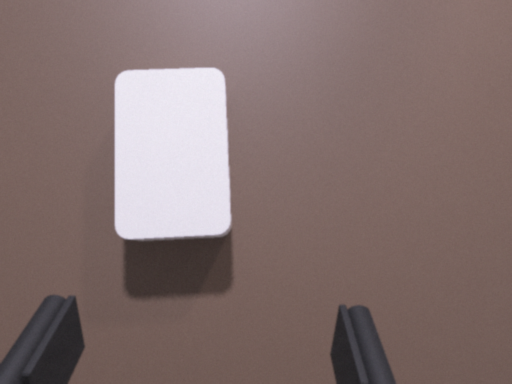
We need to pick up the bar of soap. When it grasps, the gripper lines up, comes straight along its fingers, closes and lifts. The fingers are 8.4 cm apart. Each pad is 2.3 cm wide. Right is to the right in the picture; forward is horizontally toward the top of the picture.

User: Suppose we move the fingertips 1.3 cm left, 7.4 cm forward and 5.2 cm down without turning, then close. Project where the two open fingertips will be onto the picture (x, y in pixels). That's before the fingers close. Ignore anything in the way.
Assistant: [105, 144] and [279, 152]

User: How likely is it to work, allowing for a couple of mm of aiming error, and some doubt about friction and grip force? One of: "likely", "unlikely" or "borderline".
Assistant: likely
